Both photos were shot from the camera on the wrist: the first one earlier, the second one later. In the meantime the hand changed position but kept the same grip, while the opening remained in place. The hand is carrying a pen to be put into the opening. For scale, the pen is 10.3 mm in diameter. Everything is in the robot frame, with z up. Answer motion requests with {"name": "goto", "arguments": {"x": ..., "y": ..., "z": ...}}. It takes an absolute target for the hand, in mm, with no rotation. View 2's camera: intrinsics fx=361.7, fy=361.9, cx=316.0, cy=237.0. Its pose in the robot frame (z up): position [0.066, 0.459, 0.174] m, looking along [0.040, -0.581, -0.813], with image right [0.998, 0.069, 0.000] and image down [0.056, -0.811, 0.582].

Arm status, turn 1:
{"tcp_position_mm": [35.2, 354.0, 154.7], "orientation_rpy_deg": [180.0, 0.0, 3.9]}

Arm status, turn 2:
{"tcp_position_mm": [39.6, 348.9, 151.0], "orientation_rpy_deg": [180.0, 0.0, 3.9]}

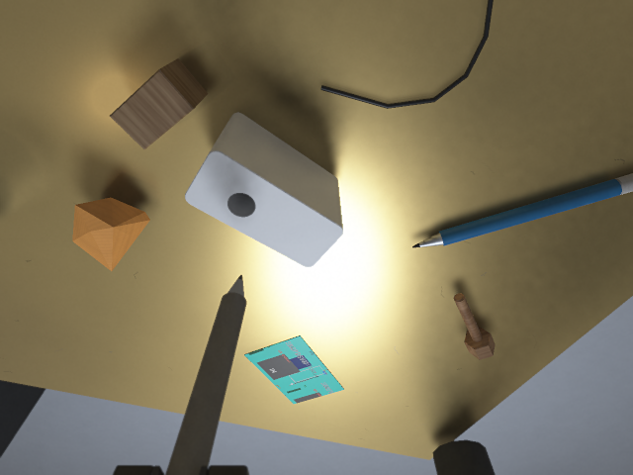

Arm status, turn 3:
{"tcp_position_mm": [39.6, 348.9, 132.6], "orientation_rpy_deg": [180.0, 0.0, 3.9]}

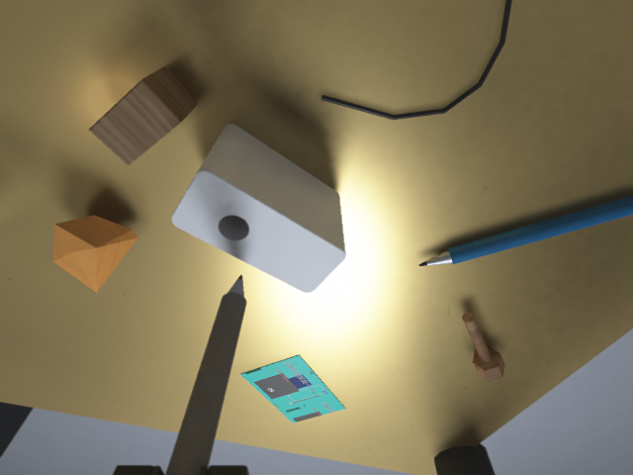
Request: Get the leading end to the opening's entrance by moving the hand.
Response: {"name": "goto", "arguments": {"x": 37.6, "y": 373.0, "z": 131.1}}
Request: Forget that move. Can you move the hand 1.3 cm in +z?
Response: {"name": "goto", "arguments": {"x": 39.6, "y": 348.9, "z": 145.6}}
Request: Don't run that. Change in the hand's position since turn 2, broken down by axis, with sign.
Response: [0.0, 0.0, -18.4]
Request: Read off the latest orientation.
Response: [180.0, 0.0, 3.9]
